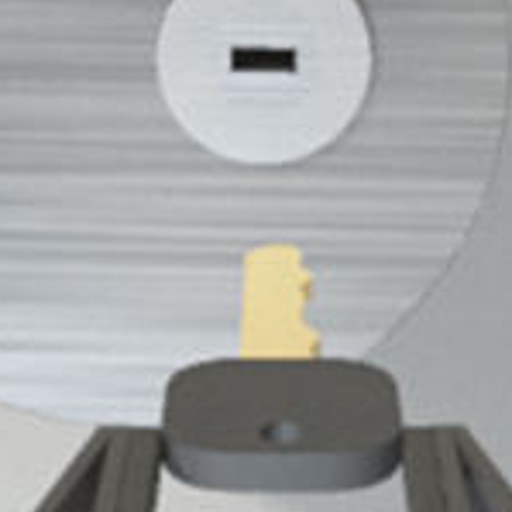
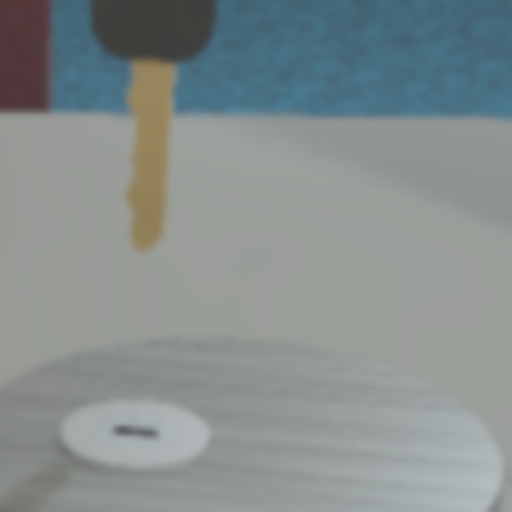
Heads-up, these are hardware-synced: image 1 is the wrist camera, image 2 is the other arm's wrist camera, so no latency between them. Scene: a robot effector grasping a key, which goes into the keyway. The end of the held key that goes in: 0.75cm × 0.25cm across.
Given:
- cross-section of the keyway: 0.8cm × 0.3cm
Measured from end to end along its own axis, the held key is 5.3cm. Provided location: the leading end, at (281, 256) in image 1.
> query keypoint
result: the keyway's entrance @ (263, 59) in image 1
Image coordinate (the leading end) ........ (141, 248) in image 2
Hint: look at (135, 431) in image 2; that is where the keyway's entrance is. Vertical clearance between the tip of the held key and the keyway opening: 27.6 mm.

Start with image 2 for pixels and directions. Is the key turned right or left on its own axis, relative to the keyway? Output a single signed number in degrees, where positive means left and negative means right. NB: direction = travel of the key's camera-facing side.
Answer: -1
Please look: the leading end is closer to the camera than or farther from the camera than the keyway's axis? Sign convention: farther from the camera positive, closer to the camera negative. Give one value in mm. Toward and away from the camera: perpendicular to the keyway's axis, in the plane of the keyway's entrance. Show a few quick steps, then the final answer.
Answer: Leading end at (141, 248), keyway at (135, 431)
Gap along the axis ≈ 27.6 mm
Pushed straight in, it lands at (137, 393)
Its miss has a component of 38.7 px farther from the camera
Scale that way ≈ 2.43 px/mm
Offset = 38.7 / 2.43 = 15.9 mm
=> 15.9
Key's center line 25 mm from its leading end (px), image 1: (281, 342)
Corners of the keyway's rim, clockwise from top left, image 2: (113, 425), (159, 430), (157, 437), (110, 433)
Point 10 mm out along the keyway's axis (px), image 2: (136, 378)
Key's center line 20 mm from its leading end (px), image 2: (147, 135)
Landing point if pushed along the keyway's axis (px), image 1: (278, 188)
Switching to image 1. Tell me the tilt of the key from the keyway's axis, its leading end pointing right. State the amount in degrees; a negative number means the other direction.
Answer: 1
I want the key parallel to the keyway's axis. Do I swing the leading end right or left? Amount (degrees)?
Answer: 1° left
